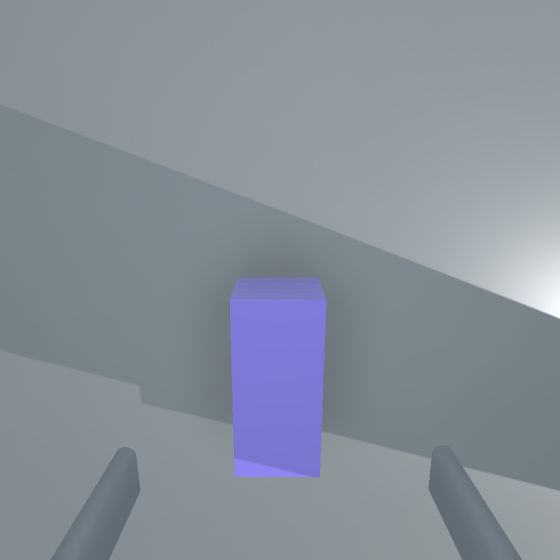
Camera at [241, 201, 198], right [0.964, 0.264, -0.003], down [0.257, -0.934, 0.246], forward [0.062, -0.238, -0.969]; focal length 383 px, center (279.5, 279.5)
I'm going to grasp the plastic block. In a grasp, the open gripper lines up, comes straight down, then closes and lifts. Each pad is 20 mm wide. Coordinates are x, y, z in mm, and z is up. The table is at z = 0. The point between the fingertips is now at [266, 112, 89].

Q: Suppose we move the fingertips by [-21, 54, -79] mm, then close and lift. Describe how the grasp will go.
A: The fingers miss it, and close on air.

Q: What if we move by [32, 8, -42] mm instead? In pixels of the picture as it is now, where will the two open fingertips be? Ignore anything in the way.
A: [249, 401] and [468, 399]

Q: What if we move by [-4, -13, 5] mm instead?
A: [114, 509] and [407, 507]

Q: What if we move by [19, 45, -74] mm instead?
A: [245, 296] and [440, 294]

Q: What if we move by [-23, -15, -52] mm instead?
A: [125, 404] and [329, 403]

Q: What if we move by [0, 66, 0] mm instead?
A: [179, 286] and [508, 283]
